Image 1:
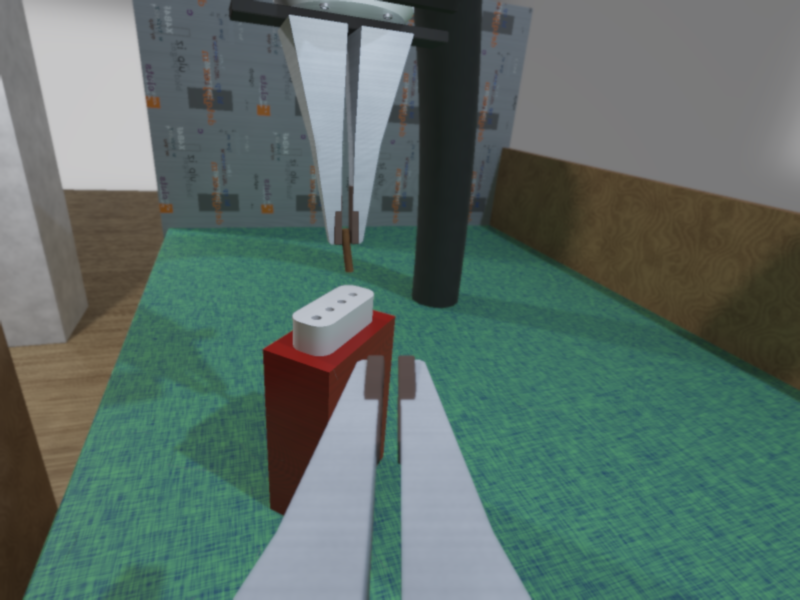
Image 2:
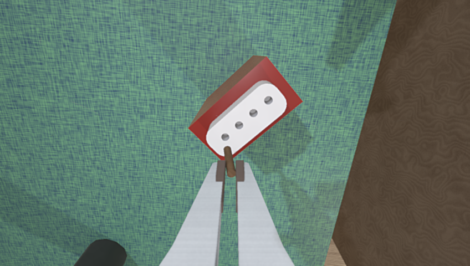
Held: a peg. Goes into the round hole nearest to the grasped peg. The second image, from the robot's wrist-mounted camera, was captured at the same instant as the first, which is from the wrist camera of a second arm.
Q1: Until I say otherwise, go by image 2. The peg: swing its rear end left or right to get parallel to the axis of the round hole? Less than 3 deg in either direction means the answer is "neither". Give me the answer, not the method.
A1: left
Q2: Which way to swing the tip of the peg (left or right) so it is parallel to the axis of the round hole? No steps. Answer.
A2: right
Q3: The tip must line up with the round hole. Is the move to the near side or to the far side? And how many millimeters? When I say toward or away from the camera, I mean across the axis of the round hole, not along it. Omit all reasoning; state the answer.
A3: near side, 3 mm
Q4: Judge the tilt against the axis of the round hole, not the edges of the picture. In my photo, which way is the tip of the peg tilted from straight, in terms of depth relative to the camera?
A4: Toward the camera
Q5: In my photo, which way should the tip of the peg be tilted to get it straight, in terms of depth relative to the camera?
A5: Away from the camera
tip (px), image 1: (349, 271)
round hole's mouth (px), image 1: (352, 294)
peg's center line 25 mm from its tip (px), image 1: (344, 233)
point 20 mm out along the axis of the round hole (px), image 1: (354, 265)
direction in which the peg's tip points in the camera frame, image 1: [0.08, 0.94, 0.34]
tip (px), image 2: (227, 149)
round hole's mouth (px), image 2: (225, 137)
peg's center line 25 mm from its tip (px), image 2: (231, 170)
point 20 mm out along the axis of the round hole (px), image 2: (223, 148)
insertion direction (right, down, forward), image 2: [0.00, -0.34, 0.94]
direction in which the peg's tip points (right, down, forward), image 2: [-0.12, -0.45, 0.89]
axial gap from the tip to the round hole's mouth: 15 mm
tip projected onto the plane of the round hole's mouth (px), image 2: (227, 141)
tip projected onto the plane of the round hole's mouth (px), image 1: (348, 292)
